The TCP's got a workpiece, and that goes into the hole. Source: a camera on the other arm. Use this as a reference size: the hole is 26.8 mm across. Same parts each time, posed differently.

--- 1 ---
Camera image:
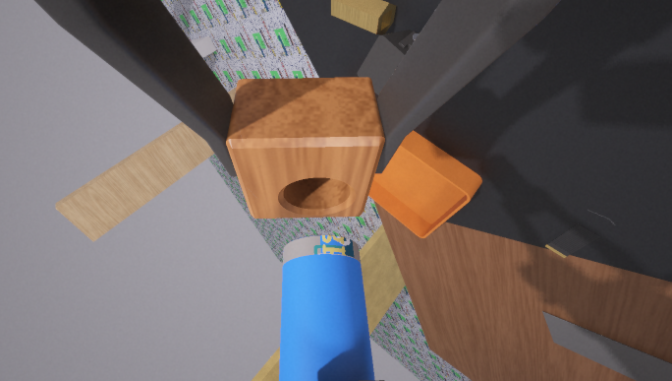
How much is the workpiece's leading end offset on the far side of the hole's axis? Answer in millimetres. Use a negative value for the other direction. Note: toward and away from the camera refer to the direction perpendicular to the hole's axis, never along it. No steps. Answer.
-2.6
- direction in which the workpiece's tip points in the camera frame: [-0.02, -0.78, 0.62]

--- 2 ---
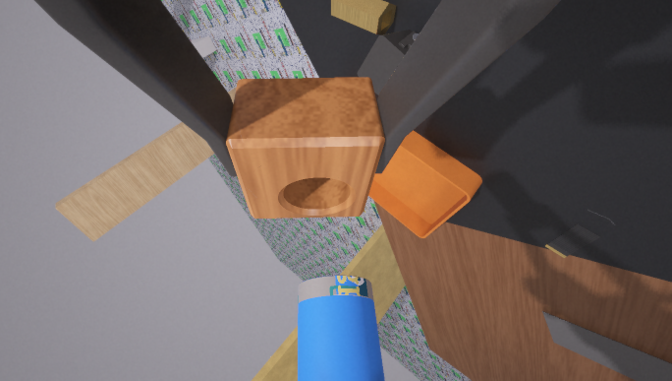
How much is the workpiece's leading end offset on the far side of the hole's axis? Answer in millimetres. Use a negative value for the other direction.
+8.7
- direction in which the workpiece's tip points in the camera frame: [-0.02, -0.78, 0.62]

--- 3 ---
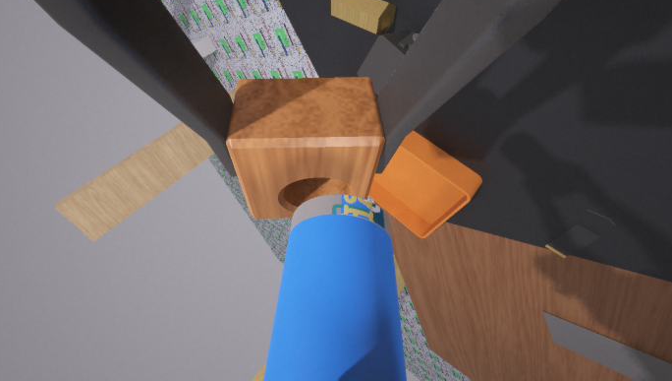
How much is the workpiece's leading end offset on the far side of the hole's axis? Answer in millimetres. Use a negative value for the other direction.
-29.8
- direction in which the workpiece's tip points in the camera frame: [0.11, -0.66, 0.75]

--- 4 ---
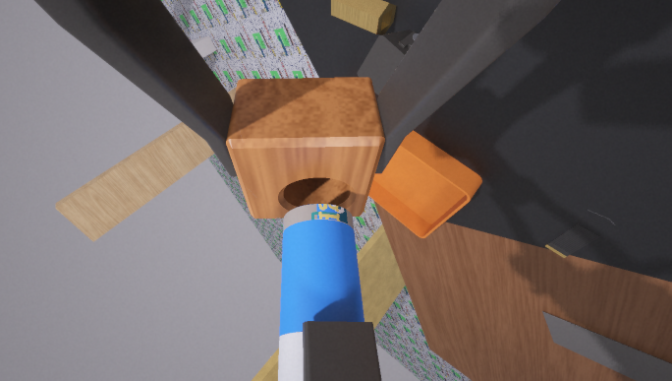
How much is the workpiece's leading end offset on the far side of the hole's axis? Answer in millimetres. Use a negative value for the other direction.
0.0
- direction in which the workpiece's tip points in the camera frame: [-0.02, -0.78, 0.62]

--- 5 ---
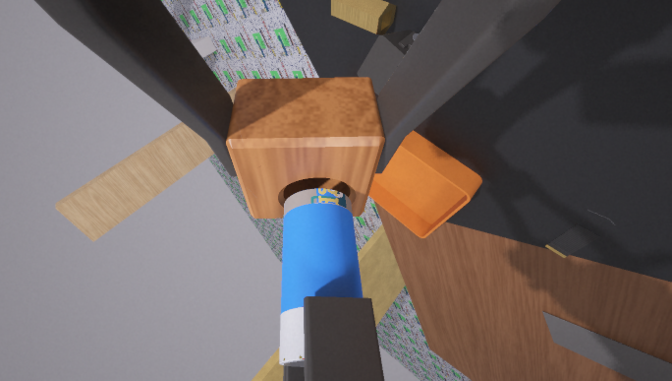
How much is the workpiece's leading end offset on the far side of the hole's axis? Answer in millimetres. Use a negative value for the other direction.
-0.2
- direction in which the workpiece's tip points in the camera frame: [-0.03, -0.77, 0.64]

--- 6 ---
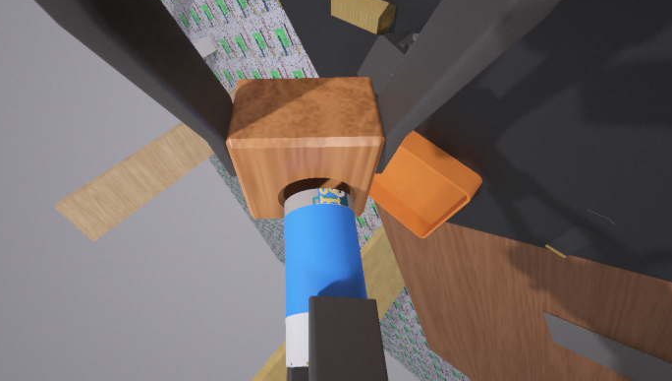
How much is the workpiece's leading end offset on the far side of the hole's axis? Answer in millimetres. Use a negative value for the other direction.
-2.4
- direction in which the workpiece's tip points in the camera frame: [-0.06, -0.81, 0.58]

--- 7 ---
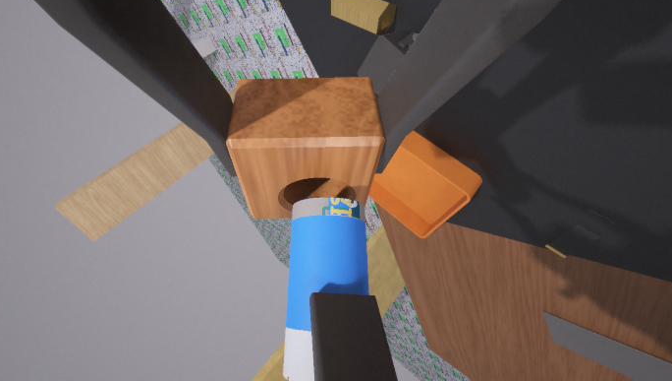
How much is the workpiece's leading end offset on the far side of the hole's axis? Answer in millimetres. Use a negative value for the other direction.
-6.5
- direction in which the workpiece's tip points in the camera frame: [0.03, -0.89, 0.45]

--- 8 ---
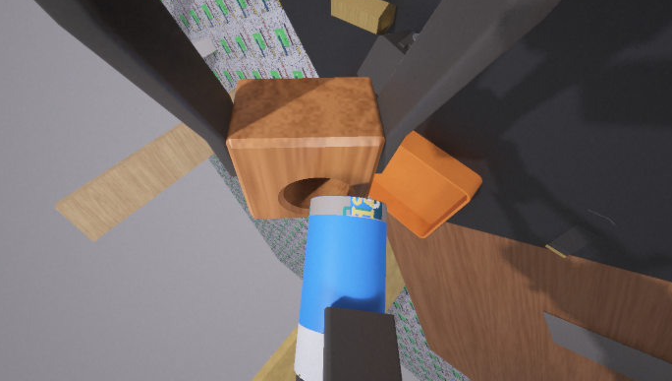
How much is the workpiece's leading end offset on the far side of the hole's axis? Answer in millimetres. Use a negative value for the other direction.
-11.5
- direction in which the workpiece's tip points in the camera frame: [0.10, -0.94, 0.34]
